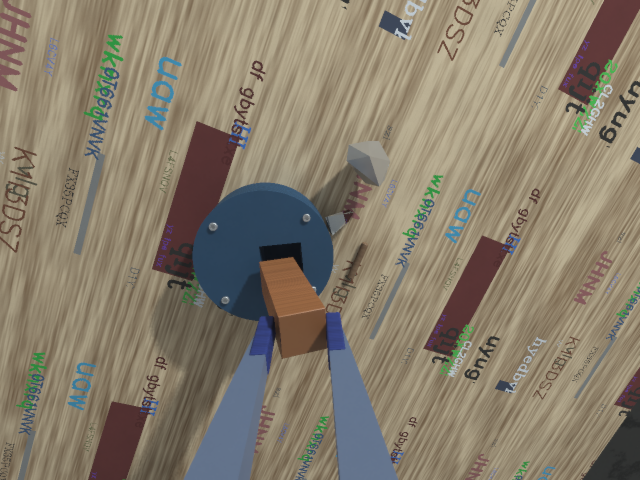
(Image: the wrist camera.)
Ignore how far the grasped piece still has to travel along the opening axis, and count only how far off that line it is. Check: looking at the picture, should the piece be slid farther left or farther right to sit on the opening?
Farther right

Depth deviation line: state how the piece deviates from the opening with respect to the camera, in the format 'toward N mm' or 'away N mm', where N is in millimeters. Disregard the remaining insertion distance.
away 7.2 mm

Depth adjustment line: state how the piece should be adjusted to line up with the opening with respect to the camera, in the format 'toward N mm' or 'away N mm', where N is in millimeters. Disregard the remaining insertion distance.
toward 7.2 mm

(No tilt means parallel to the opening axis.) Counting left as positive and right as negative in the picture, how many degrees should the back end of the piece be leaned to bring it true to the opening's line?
10°

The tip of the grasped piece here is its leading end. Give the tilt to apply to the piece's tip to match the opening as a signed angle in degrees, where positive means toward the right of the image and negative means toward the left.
+10°

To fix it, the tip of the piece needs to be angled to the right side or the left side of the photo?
It needs to be angled to the right side.
